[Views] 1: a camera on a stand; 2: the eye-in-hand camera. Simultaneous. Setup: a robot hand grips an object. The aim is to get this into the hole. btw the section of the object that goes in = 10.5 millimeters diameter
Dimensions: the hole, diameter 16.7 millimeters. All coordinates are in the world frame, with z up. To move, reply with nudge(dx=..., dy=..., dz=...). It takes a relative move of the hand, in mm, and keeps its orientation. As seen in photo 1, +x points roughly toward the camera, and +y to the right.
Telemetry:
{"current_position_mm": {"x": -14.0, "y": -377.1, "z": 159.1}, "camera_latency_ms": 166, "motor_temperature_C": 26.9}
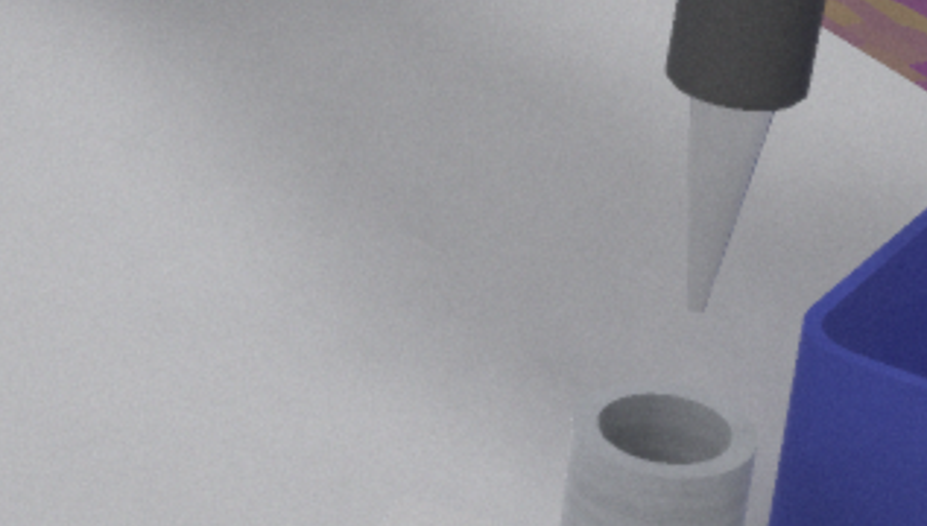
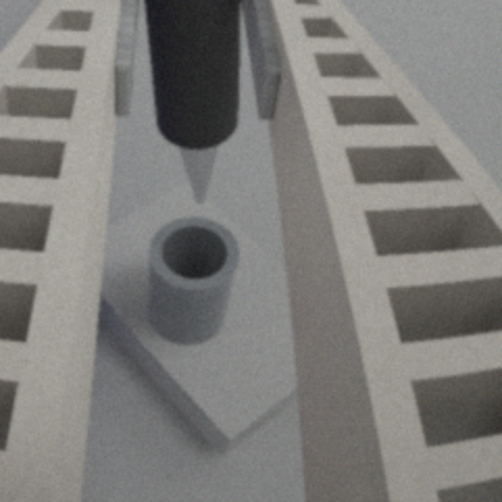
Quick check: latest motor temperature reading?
26.9 C

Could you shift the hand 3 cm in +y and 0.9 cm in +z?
nudge(dx=0.0, dy=30.0, dz=9.0)

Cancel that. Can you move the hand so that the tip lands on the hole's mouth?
nudge(dx=-2.1, dy=-1.2, dz=-17.9)
